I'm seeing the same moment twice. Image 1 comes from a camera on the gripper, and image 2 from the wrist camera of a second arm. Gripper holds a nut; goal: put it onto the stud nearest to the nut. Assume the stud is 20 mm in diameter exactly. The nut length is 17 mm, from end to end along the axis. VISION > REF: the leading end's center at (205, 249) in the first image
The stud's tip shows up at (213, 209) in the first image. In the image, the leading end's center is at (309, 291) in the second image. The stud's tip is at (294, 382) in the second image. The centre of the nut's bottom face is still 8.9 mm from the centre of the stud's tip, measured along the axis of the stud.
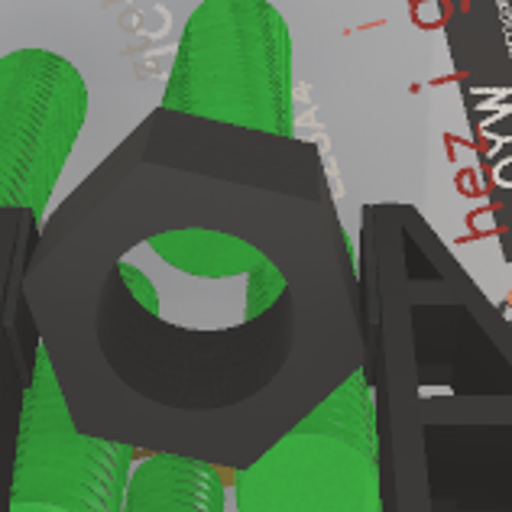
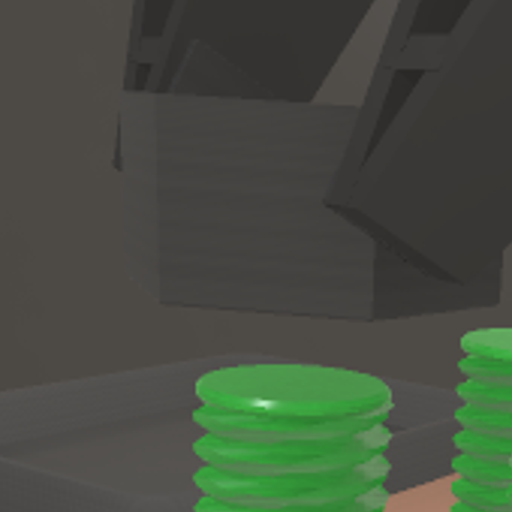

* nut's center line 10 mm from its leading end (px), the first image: (199, 289)
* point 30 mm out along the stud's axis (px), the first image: (197, 330)
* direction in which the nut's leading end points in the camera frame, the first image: [0.01, -0.27, 0.96]
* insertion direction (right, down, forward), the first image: [0.01, -0.27, 0.96]
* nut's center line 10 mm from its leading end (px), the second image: (311, 183)
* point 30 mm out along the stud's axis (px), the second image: (298, 54)
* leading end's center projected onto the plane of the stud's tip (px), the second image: (308, 382)
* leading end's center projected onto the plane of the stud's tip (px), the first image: (209, 218)

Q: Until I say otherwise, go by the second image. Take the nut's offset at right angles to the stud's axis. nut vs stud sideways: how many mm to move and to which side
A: 1.3 mm, left

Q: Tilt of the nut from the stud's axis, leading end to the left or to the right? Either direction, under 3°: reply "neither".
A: neither

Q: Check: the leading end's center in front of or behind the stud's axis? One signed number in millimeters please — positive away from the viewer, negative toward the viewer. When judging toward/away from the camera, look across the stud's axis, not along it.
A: 0.2
